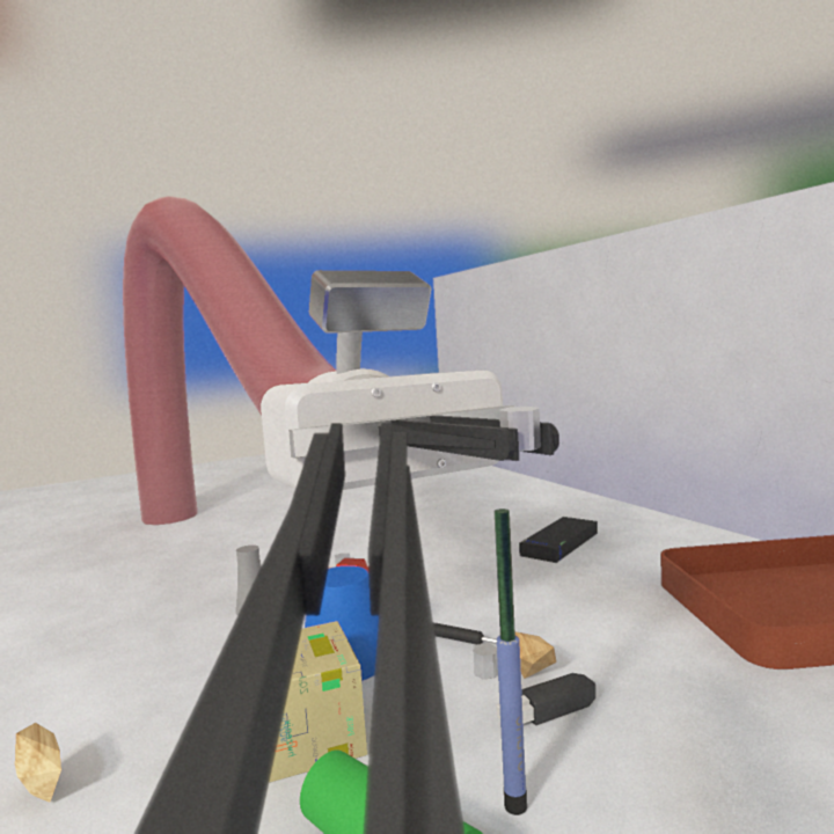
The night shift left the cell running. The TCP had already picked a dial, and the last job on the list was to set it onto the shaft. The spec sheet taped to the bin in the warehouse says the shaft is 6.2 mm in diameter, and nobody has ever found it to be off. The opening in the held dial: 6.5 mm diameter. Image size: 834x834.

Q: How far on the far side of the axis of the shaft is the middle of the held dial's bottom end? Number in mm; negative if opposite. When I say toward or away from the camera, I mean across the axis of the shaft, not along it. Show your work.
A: Lower end at [520, 447], shaft at [501, 510]
Gap along the axis ≈ 26.3 mm
Pushed straight on, it lands at [523, 515]
Its miss has a component of 5.3 px closer to the camera
Scale that way ≈ 0.73 px/mm
Offset = 5.3 / 0.73 = 7.3 mm
So: -7.3
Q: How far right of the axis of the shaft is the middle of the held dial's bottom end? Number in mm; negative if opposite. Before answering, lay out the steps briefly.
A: Lower end at [520, 447], shaft at [501, 510]
Gap along the axis ≈ 26.3 mm
Pushed straight on, it lands at [523, 515]
Its miss has a component of 21.8 px right
Scale that way ≈ 2.6 px/mm
Offset = 21.8 / 2.6 = 8.4 mm
So: 8.4
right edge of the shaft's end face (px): [509, 510]
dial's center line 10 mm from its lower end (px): [519, 421]
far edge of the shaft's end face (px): [501, 508]
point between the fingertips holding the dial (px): [534, 442]
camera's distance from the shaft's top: 25.1 cm
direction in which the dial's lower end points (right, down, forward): [0.06, 0.99, 0.13]
